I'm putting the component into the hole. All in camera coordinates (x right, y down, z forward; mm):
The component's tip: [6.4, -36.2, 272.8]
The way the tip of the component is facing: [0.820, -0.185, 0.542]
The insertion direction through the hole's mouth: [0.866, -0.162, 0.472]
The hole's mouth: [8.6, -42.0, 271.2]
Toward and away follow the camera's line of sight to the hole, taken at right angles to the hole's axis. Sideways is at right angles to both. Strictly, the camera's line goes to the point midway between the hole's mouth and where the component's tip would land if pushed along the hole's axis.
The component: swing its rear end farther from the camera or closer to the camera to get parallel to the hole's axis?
farther
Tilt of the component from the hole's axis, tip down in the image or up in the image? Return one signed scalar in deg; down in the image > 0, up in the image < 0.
-1
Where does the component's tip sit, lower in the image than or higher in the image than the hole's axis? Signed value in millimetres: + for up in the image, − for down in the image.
-5.8
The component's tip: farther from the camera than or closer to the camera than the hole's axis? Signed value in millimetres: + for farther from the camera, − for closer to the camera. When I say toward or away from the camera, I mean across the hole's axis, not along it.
2.1
